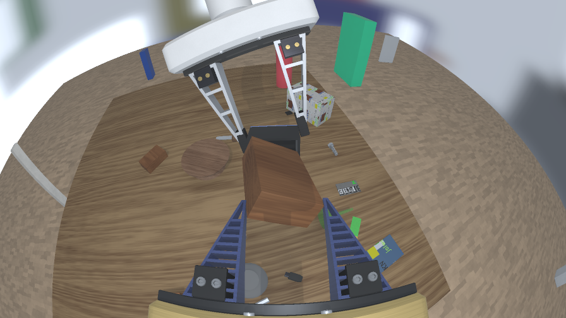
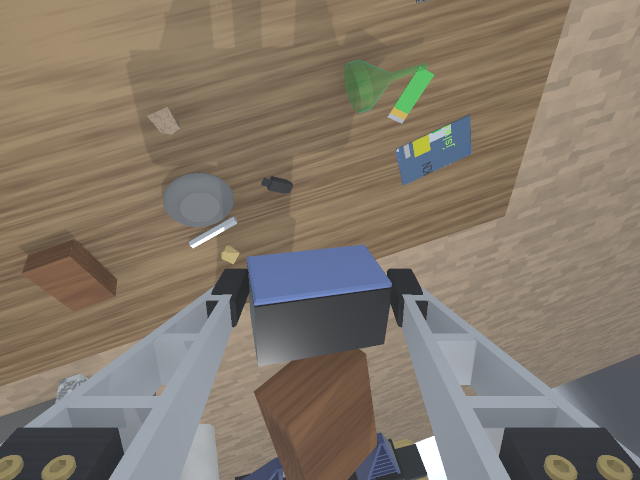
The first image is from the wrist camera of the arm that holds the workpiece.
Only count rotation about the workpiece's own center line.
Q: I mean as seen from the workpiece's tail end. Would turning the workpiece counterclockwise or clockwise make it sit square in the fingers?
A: Counterclockwise

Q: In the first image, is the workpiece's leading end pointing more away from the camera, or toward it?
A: Away

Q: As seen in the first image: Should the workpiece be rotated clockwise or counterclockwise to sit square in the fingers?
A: Counterclockwise

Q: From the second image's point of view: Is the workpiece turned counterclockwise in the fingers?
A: Yes
